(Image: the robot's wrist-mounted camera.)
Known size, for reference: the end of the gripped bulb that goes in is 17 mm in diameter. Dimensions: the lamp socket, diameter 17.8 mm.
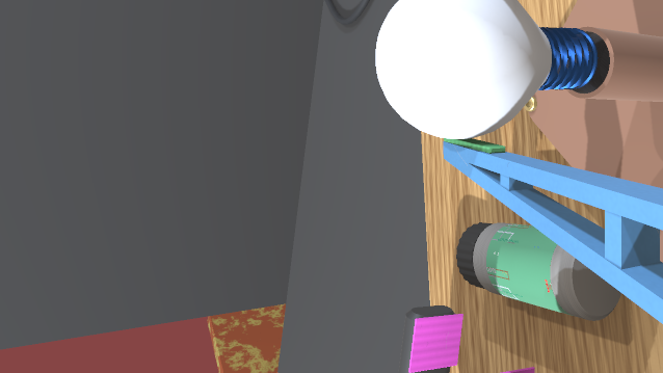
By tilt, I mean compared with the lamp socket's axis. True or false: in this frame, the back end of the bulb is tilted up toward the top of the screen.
False
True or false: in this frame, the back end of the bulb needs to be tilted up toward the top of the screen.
True
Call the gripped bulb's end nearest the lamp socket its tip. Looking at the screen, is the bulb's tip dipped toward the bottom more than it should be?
No
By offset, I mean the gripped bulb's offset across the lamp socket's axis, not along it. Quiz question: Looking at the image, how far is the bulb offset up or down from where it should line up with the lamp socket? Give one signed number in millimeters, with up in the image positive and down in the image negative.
+1 mm
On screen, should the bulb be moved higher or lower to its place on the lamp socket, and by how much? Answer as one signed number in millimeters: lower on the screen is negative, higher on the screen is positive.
-1 mm
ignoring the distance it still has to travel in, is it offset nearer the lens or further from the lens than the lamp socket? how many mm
nearer the lens, 3 mm
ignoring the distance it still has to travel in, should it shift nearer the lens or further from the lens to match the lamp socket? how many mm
further from the lens, 3 mm
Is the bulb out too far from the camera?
No
